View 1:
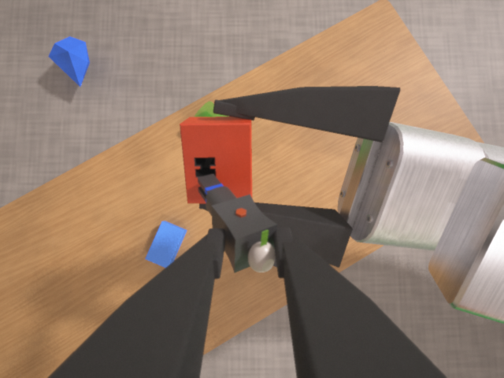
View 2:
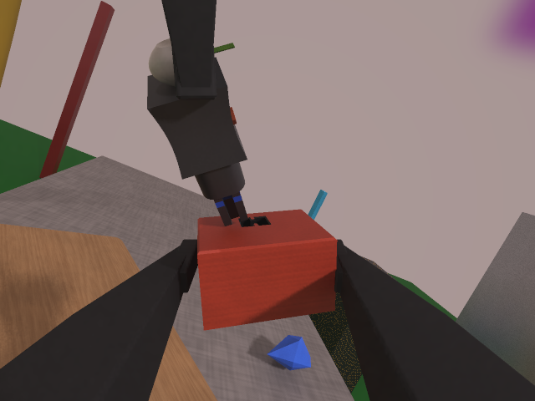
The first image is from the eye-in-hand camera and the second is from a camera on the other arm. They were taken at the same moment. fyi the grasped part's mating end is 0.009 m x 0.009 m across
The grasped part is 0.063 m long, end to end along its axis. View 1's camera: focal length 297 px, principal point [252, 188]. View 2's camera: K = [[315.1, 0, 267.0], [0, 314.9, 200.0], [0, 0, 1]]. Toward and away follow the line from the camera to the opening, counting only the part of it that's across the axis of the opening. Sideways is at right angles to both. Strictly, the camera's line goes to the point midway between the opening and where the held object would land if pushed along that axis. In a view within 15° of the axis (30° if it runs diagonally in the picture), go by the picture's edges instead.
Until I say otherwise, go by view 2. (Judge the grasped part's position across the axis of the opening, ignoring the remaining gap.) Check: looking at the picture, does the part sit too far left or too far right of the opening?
Too far left
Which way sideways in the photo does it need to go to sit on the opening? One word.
right
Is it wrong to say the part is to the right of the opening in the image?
Yes
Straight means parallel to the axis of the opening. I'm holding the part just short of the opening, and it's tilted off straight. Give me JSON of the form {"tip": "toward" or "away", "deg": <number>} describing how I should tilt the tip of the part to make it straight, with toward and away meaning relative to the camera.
{"tip": "toward", "deg": 32}
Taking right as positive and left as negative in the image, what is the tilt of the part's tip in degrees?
11°
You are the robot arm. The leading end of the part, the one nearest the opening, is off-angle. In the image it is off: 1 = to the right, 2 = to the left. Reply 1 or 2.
1
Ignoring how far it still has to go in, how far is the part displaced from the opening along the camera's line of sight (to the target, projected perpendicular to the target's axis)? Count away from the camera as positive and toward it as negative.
-1.0 mm
